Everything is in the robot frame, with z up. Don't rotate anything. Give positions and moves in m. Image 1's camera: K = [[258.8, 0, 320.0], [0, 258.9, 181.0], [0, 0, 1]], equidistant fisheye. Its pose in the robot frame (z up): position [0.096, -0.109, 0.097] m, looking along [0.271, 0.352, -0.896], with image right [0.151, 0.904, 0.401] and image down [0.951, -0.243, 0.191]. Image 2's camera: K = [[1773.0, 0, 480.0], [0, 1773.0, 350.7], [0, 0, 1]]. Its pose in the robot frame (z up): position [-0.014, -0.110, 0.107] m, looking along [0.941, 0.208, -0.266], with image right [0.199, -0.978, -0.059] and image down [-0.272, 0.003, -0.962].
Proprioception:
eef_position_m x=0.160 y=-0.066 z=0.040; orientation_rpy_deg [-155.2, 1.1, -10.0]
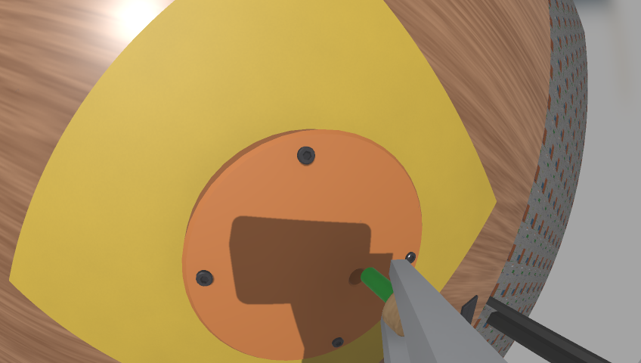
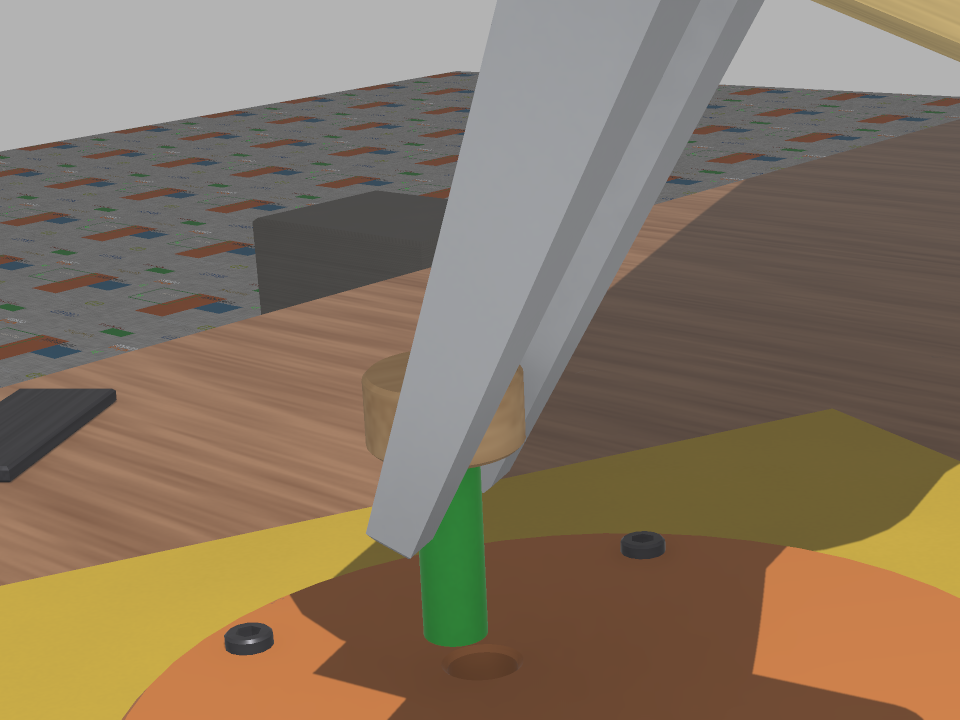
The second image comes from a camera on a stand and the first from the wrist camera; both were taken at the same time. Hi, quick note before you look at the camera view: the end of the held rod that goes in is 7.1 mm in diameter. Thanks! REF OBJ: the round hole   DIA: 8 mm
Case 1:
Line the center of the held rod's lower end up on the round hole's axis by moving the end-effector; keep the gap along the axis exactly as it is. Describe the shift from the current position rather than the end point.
x=0.004 y=-0.002 z=0.000
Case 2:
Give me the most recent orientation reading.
[-155.2, 1.1, -10.0]
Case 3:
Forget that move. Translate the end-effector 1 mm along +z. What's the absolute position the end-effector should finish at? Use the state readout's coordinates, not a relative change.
x=0.160 y=-0.066 z=0.041
